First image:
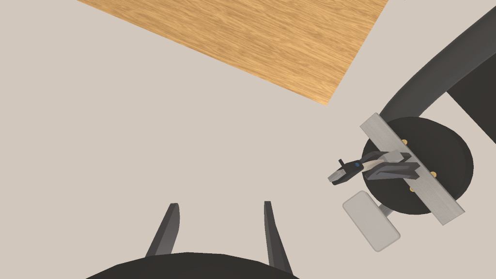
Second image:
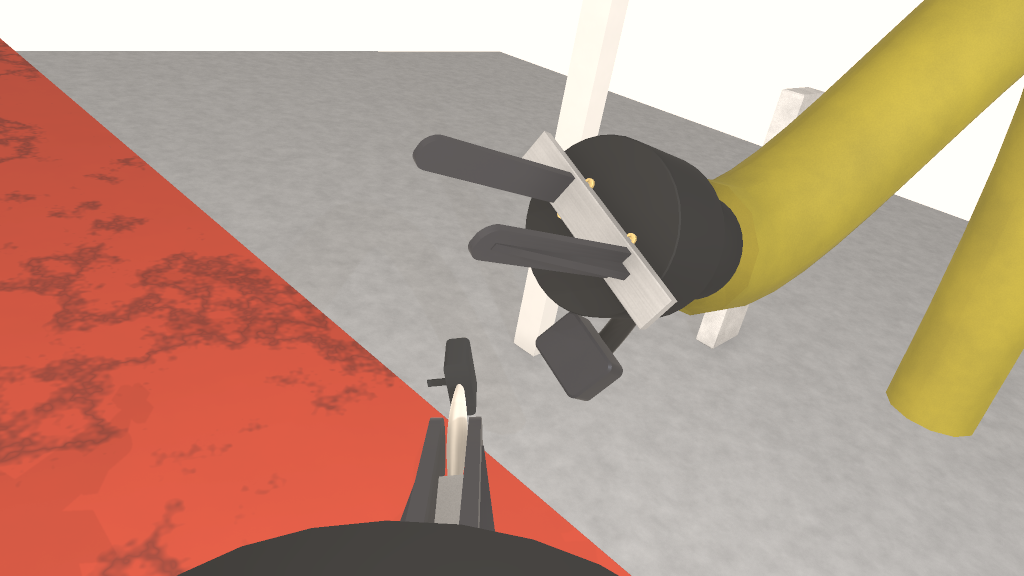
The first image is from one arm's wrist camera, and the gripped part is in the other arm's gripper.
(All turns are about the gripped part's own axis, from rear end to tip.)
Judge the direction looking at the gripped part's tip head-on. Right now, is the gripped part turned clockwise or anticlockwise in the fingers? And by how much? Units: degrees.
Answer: 5.6 deg clockwise
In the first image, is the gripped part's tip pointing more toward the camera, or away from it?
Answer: Toward
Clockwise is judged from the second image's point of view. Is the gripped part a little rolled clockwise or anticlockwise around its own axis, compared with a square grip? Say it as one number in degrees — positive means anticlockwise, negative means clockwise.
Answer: 5.6
